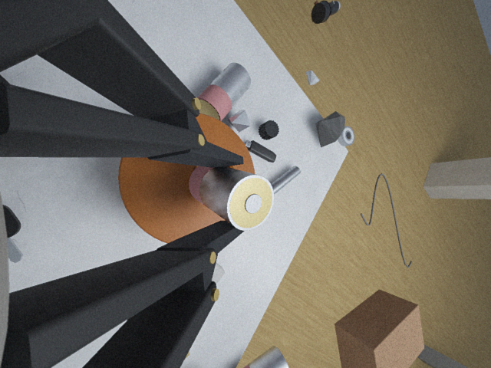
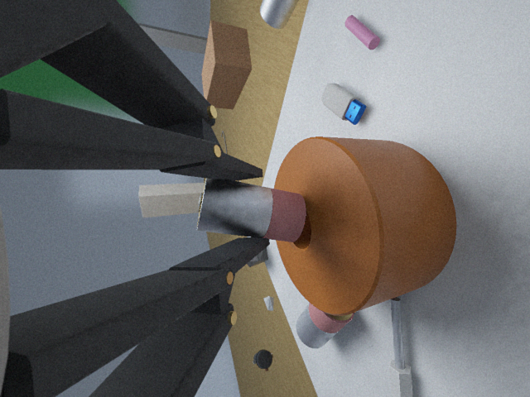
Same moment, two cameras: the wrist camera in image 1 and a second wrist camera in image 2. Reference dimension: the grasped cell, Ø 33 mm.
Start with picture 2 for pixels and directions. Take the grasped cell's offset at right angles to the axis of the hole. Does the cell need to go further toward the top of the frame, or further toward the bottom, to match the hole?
Further toward the bottom
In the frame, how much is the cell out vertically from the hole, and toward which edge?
6.0 mm, toward the top edge
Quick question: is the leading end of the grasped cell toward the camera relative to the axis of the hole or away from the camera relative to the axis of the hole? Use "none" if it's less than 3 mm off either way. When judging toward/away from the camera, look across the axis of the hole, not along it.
toward
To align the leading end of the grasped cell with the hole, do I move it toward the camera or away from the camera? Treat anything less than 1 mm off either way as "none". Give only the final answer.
away
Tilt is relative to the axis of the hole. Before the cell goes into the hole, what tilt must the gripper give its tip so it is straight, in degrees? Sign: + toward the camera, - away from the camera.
-4°
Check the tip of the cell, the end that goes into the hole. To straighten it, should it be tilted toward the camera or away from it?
Away from it
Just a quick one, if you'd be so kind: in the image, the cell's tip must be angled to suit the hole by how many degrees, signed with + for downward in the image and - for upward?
-15°
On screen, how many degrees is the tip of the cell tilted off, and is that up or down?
15°, down
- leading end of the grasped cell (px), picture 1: [208, 183]
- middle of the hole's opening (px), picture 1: [215, 174]
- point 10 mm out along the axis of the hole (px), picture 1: [219, 173]
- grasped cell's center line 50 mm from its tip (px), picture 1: [242, 198]
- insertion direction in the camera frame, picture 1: [-0.48, 0.04, 0.88]
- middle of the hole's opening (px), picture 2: [295, 226]
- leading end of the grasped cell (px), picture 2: [294, 217]
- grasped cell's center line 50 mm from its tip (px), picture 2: [219, 205]
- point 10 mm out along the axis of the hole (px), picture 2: [283, 227]
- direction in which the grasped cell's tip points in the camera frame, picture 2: [0.94, 0.17, 0.29]
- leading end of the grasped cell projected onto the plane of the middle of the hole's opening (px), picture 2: [301, 216]
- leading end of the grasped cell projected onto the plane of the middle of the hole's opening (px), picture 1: [206, 183]
